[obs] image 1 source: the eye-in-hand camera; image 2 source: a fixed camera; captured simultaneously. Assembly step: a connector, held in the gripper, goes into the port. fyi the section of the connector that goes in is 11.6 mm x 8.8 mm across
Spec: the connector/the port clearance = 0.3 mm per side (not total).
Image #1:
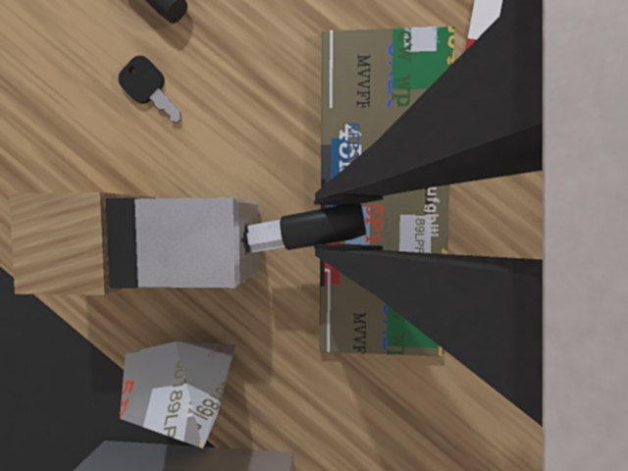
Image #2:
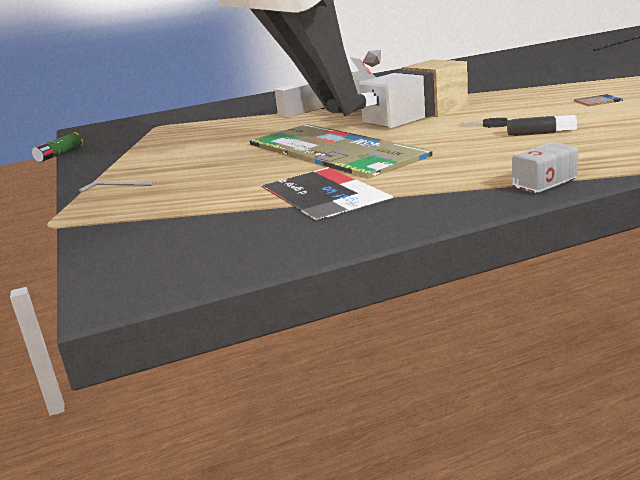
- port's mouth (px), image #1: (247, 238)
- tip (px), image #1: (252, 239)
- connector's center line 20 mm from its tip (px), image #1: (295, 231)
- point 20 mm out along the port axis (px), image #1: (292, 238)
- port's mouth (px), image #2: (373, 100)
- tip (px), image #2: (371, 99)
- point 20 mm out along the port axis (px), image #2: (356, 105)
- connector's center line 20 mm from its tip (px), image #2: (356, 101)
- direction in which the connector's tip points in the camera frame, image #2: [0.68, -0.26, 0.68]
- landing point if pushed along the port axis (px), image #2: (373, 98)
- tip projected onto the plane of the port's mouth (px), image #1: (246, 239)
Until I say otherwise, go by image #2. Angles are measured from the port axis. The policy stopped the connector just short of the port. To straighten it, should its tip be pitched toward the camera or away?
Its tip should be pitched toward the camera.
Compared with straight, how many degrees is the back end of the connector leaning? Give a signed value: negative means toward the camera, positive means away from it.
-11°
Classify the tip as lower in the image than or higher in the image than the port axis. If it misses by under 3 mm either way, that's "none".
none
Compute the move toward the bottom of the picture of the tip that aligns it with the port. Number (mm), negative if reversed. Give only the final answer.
2
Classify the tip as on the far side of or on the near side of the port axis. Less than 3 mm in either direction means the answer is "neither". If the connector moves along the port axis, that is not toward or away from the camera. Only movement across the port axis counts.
neither
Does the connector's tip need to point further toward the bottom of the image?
No
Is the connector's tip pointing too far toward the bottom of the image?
Yes
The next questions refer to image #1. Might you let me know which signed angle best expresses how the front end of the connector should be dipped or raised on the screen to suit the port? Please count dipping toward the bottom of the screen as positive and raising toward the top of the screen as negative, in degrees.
-9°
